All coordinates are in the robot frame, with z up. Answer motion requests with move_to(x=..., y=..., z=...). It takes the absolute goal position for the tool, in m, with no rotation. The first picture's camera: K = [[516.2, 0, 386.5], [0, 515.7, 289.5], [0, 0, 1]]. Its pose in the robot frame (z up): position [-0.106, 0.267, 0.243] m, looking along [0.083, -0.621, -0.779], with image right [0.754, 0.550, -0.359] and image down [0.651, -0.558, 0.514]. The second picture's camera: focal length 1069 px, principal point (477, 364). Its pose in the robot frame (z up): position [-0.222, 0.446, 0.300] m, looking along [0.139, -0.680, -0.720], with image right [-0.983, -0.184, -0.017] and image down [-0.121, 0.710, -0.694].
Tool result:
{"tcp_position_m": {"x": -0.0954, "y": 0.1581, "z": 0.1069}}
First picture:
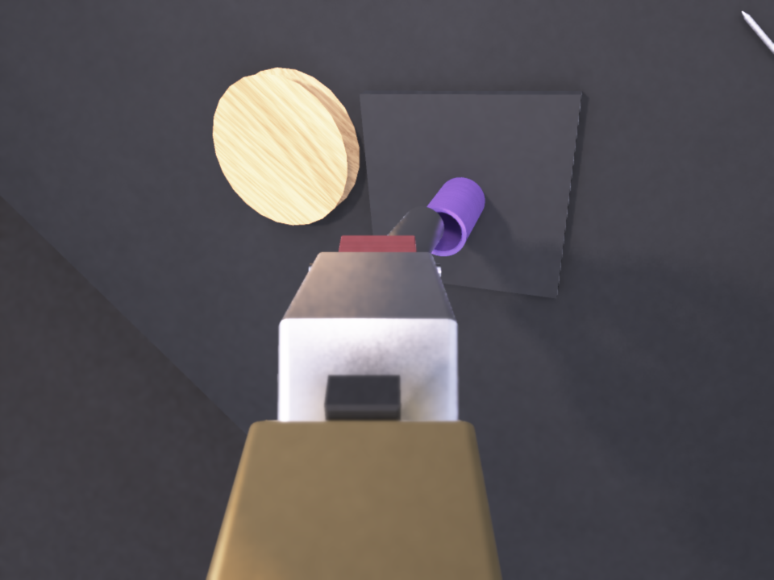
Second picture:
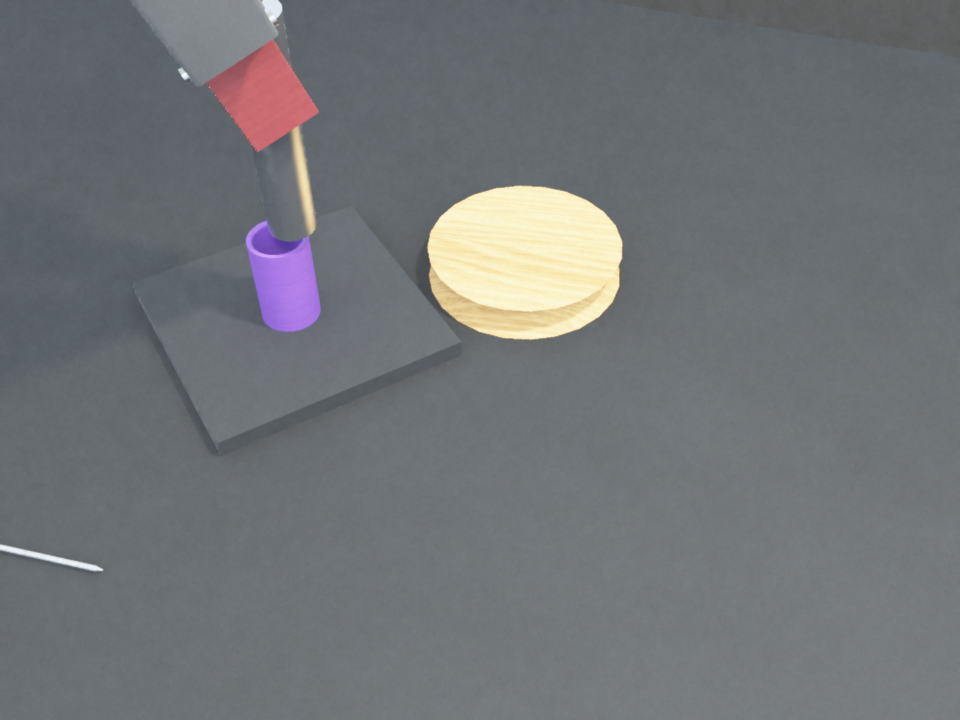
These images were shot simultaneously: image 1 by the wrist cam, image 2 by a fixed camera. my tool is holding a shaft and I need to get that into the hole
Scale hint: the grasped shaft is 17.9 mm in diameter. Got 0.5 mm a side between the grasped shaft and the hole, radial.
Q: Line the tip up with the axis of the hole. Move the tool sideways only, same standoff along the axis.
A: move_to(x=-0.0876, y=0.1563, z=0.1069)
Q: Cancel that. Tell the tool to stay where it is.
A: move_to(x=-0.0954, y=0.1581, z=0.1069)
